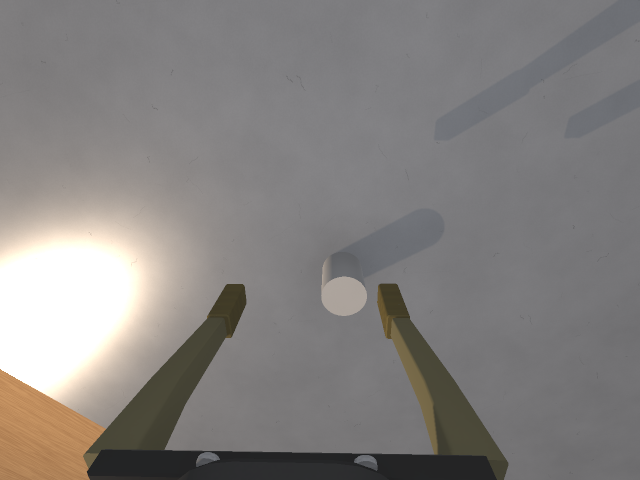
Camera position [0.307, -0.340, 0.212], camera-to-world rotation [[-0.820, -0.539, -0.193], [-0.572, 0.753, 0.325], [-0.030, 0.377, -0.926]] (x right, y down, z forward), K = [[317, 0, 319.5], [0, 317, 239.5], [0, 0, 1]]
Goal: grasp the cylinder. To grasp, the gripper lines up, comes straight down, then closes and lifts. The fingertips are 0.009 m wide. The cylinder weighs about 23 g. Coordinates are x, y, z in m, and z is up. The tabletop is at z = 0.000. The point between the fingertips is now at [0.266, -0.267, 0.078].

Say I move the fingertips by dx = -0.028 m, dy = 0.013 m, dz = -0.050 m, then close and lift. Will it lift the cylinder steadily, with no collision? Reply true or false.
true

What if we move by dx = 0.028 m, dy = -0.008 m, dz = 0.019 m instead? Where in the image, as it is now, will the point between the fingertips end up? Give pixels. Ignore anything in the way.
[262, 271]

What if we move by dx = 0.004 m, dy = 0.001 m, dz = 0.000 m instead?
[303, 290]
